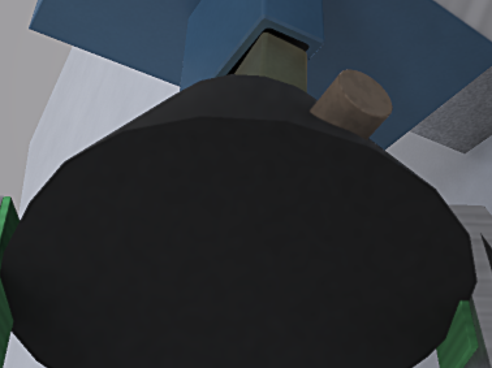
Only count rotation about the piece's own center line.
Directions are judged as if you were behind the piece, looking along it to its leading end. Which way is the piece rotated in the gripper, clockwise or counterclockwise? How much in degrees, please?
clockwise, 26.4 deg
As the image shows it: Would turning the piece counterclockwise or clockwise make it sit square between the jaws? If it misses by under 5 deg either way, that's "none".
counterclockwise
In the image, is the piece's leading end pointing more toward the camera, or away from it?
away
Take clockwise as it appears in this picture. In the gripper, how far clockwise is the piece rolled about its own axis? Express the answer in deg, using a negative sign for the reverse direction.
26.4
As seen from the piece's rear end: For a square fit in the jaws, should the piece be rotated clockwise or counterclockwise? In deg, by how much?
counterclockwise, 26.4 deg
